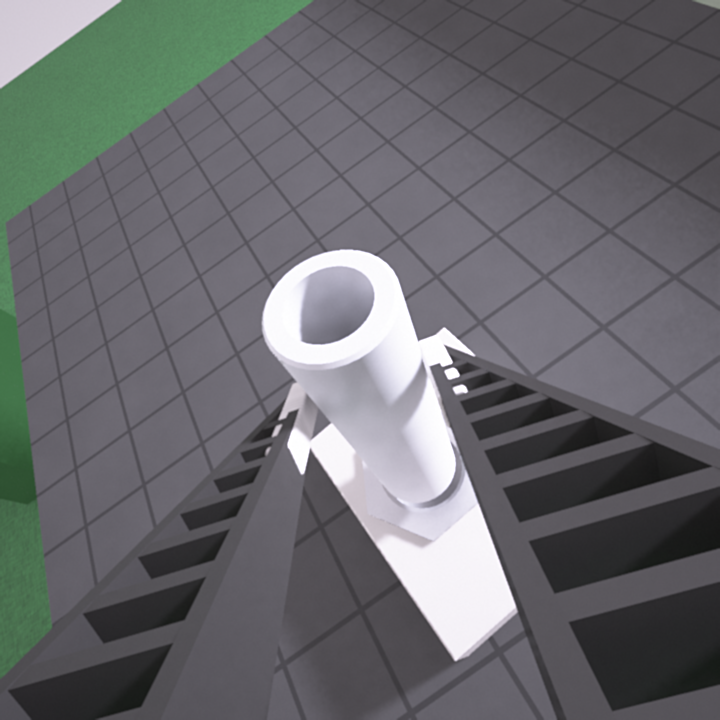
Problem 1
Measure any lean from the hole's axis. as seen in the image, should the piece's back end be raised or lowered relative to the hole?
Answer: it should be lowered.
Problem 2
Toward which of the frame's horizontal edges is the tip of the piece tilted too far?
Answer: Toward the bottom edge
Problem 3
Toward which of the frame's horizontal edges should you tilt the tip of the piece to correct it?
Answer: Toward the top edge
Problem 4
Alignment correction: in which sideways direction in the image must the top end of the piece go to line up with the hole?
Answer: Left
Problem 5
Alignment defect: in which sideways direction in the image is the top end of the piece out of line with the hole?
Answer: Right
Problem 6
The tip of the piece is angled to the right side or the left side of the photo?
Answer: It is angled to the left side.
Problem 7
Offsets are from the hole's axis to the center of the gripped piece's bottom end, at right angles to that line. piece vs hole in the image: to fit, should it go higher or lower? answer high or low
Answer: high
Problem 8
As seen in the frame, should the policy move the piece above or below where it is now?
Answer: Above
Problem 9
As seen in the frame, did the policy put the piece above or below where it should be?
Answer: Below
